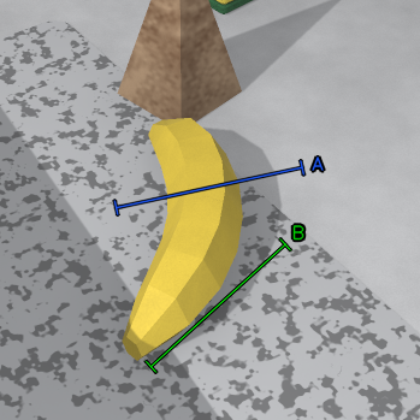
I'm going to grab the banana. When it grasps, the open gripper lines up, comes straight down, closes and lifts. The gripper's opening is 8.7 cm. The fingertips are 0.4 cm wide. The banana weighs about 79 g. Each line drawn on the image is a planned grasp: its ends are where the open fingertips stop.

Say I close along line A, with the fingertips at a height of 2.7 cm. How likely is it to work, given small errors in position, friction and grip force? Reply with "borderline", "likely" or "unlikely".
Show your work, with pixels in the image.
Open fingertips: [116, 207] and [302, 167]
Way in: clear.
The fingers overlap it by 0.2 cm from their tips.
They meet a corner or a slope.
That's too steep for friction to hold.
Answer: unlikely
